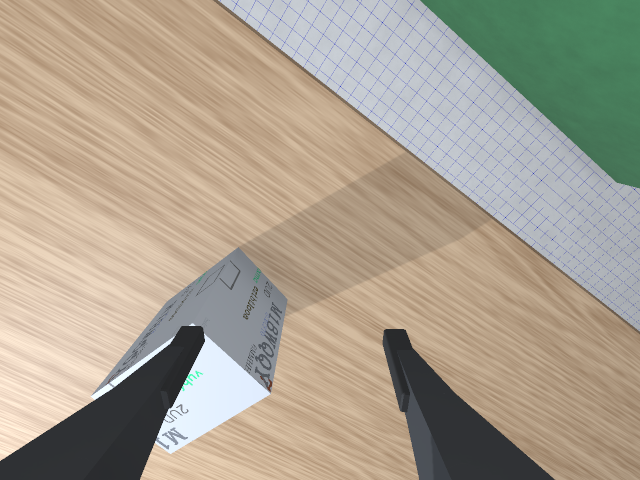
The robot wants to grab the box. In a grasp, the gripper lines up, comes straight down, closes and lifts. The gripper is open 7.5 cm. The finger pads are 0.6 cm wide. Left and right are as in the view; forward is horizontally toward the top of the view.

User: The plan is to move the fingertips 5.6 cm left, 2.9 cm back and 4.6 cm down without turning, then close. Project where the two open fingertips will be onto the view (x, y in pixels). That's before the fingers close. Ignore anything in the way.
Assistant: (142, 323) and (270, 325)

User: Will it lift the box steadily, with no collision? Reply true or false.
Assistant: false
